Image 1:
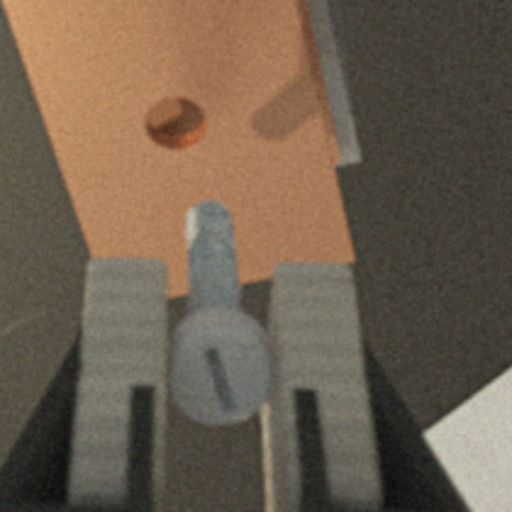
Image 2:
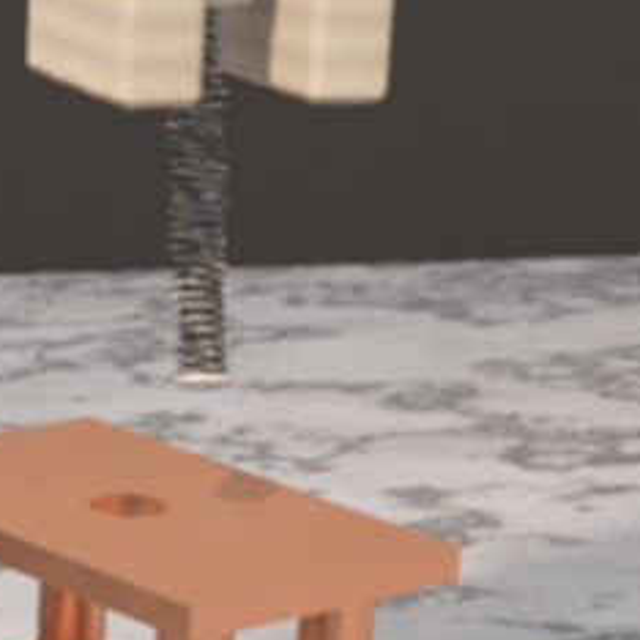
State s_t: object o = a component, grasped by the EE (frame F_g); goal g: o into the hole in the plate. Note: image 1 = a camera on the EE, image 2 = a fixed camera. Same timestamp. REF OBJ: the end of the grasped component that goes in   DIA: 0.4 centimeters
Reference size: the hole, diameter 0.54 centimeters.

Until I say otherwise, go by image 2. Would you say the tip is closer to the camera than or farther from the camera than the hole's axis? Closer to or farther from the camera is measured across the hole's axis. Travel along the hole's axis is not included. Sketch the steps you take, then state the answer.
Image 2: tip at (202, 379), hole at (129, 505)
Image 1: tip at (209, 220), hole at (175, 123)
Let g be the gap along the axis, d the offset away from image 2's camera, and s the offset to the right in image 2
s ≈ 4.3 mm
In image 2 it looks 8.4 mm out along the axis: 0.96 g + 0.28 d = 8.4
In image 1 it looks 8.1 mm out along the axis: 0.53 g - 0.75 d + 0.39 s = 8.1
Solving: g = 9.3 mm, d = -2.0 mm
Answer: closer
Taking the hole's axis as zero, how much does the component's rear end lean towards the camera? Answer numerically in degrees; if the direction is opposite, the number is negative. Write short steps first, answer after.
If it were straight, the component would be seen about 76° from end-on
It's seen about 87° from end-on
Its rear end leans 87 - 76 = 11° farther from the camera, so its tip points closer to the camera
Answer: -11
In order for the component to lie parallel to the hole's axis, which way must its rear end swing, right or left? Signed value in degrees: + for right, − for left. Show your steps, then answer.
Tip at (202, 379)
10 mm back along its center line: (199, 224)
If it were straight, that would be at (211, 228)
The difference has a component of 12.7 px left
At about 15.55 px/mm, that's 12.7 / 15.55 = 0.8 mm
Its rear end leans asin(0.8 / 10) = 5° that way, so its tip points right
Answer: 5
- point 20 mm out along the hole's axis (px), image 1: (174, 259)
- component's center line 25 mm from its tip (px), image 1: (219, 362)
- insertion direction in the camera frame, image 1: [-0.02, -0.60, 0.80]
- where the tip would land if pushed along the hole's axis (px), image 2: (194, 517)
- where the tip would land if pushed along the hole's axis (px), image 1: (208, 159)
